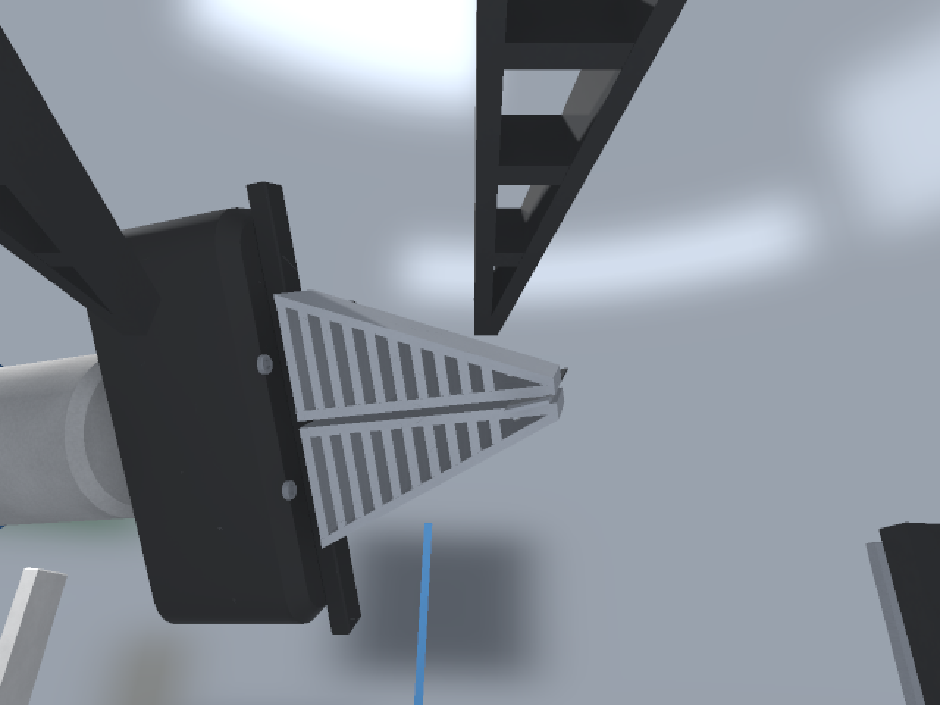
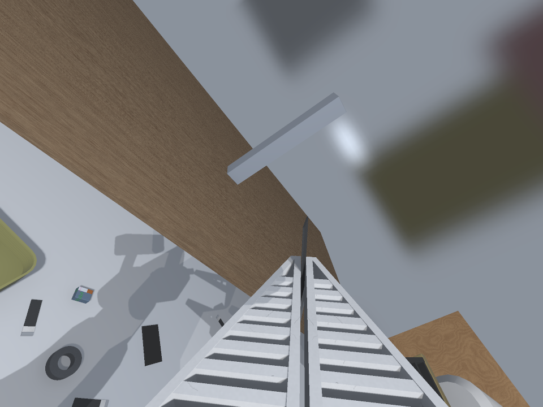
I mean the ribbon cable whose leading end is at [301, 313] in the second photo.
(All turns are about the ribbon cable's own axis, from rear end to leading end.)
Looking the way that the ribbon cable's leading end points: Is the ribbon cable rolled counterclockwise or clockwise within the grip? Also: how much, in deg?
clockwise, 8°
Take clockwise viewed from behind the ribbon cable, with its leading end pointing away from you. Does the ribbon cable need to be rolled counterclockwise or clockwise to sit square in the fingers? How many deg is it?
counterclockwise, 8°
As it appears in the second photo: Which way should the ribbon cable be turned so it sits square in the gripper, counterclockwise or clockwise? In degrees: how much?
counterclockwise, 8°
